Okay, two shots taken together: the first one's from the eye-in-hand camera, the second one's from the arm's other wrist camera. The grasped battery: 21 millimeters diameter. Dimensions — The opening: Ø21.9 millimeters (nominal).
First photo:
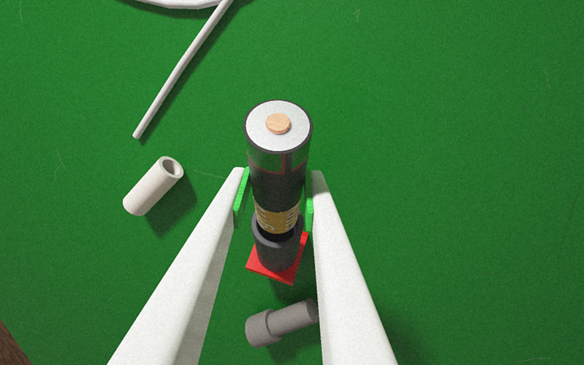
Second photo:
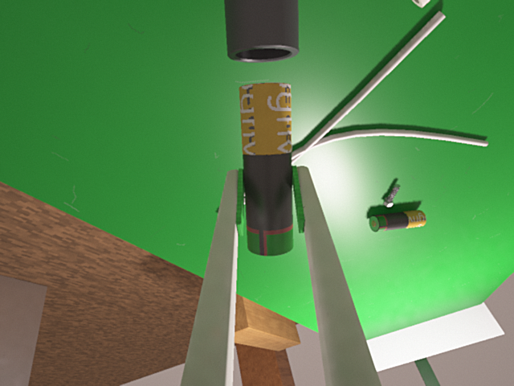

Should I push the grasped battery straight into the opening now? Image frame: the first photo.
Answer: Yes. It's lined up and straight, so slide it straight in.
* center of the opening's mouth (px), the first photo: [277, 222]
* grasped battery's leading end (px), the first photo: [277, 213]
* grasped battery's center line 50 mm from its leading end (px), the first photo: [277, 160]
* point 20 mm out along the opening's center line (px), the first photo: [277, 207]
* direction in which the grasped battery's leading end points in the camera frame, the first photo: [-0.03, 0.47, 0.88]
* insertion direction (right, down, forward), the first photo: [-0.03, 0.47, 0.88]
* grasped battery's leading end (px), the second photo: [264, 85]
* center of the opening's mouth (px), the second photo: [263, 55]
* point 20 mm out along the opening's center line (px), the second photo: [264, 107]
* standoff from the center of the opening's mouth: 11.4 mm
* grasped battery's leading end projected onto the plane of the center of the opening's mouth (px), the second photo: [263, 55]
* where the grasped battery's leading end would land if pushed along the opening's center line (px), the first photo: [277, 222]
